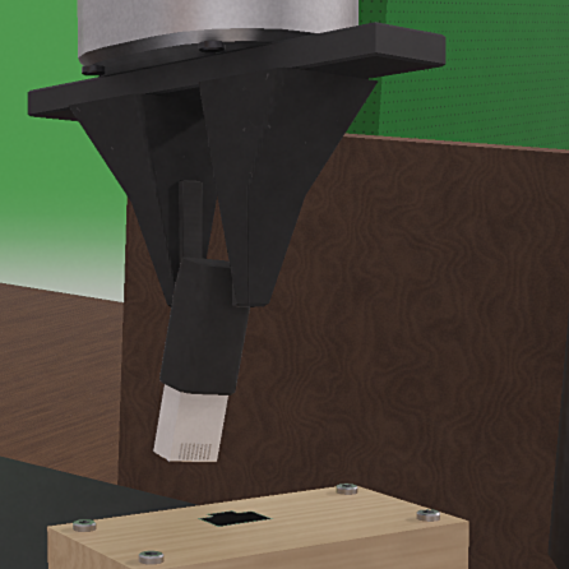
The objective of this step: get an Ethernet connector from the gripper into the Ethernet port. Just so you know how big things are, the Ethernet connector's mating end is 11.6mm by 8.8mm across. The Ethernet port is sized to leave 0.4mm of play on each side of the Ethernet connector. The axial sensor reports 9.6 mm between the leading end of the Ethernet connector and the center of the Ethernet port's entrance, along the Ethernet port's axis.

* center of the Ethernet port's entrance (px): [235, 518]
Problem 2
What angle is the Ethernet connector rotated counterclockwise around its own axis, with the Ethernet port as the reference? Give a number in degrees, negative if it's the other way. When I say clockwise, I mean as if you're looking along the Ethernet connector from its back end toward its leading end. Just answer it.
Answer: 1
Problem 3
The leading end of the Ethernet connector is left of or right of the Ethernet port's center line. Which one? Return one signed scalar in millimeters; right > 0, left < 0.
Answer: -10.2
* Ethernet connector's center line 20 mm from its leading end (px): [200, 364]
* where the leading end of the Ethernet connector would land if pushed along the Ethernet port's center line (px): [185, 502]
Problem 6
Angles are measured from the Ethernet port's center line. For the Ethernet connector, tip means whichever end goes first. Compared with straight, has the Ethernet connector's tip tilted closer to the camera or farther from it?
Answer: Farther from the camera.
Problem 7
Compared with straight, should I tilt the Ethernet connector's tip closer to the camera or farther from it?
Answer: Closer to the camera.
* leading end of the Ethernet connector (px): [184, 457]
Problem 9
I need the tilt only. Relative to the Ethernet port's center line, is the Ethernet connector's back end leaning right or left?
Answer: right
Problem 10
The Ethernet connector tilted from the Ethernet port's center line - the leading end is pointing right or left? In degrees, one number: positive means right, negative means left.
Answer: -10
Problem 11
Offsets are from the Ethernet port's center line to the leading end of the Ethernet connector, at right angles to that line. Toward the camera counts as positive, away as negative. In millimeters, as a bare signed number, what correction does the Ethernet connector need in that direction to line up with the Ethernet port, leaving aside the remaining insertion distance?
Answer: 14.0
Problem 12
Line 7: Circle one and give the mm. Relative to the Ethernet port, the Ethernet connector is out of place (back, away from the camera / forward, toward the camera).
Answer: Back, away from the camera, 14.0 mm
